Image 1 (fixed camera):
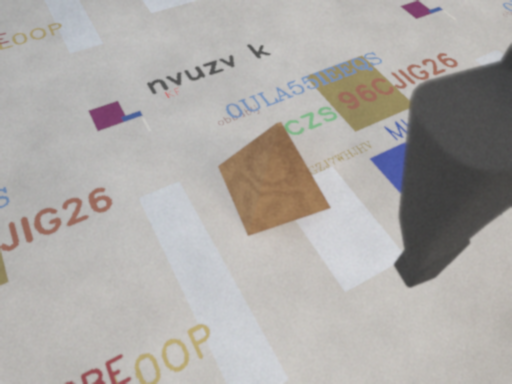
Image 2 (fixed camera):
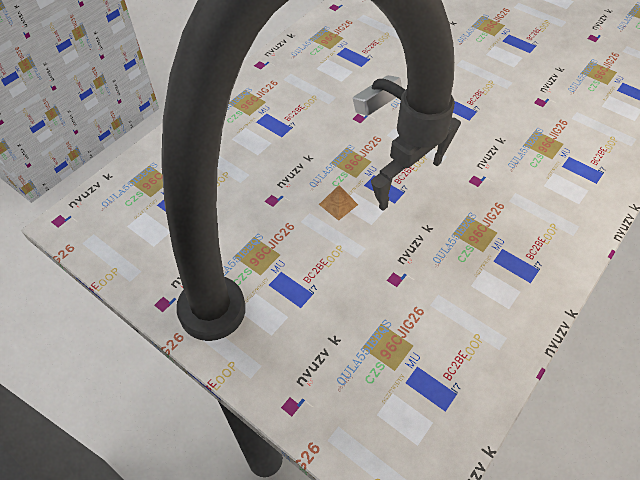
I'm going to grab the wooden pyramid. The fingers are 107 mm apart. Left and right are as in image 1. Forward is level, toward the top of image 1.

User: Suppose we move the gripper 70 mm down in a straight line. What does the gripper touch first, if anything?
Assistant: The table
